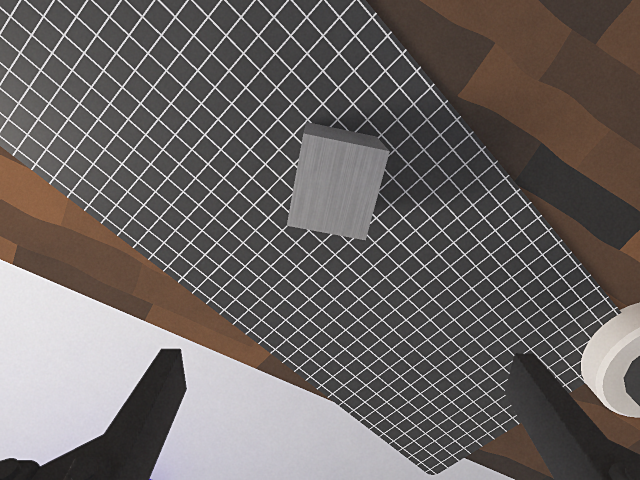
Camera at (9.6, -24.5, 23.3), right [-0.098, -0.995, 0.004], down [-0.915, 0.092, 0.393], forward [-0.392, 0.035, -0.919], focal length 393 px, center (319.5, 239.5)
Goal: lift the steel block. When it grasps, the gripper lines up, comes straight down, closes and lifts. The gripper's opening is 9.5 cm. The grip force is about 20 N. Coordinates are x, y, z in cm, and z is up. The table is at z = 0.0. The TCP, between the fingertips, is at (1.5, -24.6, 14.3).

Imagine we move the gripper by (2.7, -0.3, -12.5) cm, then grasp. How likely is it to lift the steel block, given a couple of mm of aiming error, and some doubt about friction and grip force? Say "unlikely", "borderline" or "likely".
likely

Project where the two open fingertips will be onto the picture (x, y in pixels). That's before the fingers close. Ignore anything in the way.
(248, 175) and (418, 178)
